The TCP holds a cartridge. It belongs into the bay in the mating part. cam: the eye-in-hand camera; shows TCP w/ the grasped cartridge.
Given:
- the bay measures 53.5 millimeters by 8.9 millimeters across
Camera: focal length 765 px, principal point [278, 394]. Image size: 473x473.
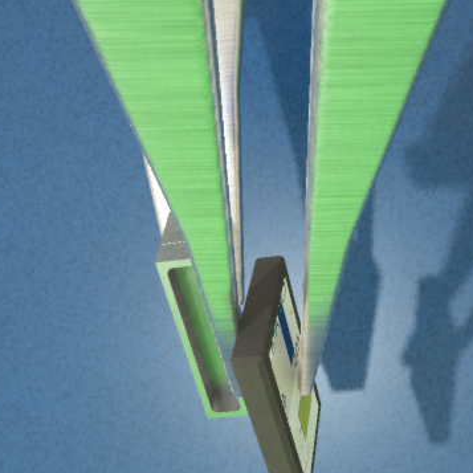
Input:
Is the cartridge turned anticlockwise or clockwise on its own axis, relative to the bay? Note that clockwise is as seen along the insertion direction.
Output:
anticlockwise
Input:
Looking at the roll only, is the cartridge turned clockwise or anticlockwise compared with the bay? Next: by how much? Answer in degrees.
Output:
anticlockwise, 3°
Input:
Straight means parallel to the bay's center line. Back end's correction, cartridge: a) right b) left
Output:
a
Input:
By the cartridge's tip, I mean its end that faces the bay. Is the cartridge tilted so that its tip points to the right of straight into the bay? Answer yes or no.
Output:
yes
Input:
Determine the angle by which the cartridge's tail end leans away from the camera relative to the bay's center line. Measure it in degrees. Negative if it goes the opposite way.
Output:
0
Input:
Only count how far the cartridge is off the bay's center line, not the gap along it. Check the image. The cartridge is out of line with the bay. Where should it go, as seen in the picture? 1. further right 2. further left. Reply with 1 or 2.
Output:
2
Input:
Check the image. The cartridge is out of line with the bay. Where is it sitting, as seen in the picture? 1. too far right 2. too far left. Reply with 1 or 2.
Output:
1
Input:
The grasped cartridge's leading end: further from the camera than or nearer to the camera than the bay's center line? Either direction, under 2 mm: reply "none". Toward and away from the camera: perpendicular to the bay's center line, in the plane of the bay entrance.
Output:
nearer
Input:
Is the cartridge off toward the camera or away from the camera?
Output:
toward the camera
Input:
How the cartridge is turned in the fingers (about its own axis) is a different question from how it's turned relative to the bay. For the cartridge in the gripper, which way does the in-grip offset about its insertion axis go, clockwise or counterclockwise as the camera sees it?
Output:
counterclockwise
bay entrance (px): [206, 345]
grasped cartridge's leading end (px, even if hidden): [291, 335]
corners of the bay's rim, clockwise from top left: [165, 268], [199, 264], [241, 410], [212, 413]
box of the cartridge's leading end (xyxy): [260, 256, 317, 402]
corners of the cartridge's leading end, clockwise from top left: [260, 258], [280, 256], [317, 400], [300, 402]
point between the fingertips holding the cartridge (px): [272, 389]
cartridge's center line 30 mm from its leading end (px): [277, 415]
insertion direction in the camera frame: [0.04, -0.70, 0.71]
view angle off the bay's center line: 42°
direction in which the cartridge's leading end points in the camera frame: [0.12, -0.69, 0.71]
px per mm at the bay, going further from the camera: 2.7
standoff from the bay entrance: 3.7 mm
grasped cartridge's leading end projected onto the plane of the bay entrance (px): [291, 326]
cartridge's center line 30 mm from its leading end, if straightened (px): [288, 417]
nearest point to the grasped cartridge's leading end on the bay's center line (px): [205, 354]
